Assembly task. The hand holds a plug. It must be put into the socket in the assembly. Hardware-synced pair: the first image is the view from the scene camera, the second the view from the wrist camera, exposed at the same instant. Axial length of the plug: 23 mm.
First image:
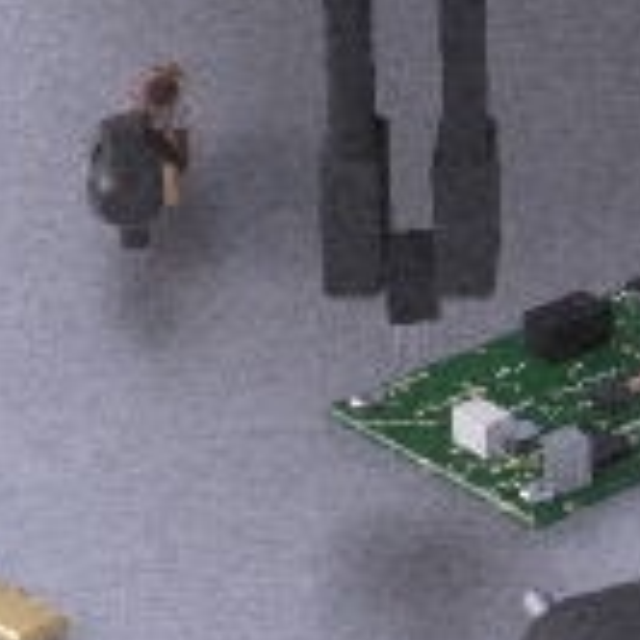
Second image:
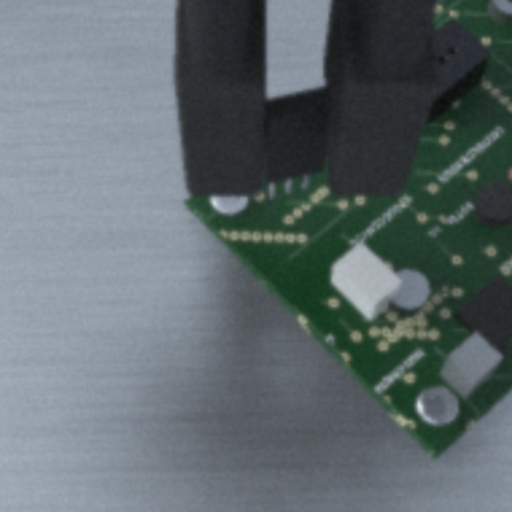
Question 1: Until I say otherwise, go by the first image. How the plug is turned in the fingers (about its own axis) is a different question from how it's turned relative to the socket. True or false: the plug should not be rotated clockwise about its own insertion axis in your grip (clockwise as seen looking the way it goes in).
False
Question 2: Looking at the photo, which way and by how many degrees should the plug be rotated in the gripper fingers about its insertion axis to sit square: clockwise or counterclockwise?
clockwise, 15°
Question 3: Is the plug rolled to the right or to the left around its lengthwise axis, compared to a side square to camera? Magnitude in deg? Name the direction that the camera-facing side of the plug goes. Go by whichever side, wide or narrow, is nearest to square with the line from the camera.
Unclear from this view: probably between 42° left and 20° right. A closer look or another angle would help.
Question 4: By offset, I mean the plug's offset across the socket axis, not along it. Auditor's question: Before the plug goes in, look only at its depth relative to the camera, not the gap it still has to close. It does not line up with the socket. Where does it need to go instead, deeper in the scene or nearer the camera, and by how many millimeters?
Deeper in the scene, 24.4 mm
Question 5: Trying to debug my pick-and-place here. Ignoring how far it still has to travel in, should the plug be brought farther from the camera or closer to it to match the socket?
Farther
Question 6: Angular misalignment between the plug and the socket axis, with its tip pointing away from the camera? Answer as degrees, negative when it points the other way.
0
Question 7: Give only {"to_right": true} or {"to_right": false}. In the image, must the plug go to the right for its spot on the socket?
{"to_right": true}
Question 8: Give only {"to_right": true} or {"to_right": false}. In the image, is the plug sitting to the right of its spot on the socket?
{"to_right": false}
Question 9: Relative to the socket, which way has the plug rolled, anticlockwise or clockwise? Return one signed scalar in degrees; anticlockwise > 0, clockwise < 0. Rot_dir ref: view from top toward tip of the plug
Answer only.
-26
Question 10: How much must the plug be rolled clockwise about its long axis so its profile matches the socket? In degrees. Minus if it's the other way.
-26
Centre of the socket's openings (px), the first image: [567, 309]
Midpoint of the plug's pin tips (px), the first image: [414, 354]
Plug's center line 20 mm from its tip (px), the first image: [411, 247]
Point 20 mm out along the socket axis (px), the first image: [562, 207]
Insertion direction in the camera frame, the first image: [0.03, 0.93, 0.38]
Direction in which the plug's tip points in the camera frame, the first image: [0.00, 0.93, 0.37]
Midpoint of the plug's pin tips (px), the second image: [289, 191]
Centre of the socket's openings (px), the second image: [442, 59]
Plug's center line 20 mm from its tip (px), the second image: [296, 114]
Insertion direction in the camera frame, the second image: [0.04, 0.33, 0.94]
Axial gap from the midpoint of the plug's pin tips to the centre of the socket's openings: 4.7 mm
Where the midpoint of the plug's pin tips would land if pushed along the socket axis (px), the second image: [288, 206]
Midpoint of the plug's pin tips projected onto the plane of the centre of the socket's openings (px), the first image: [416, 378]
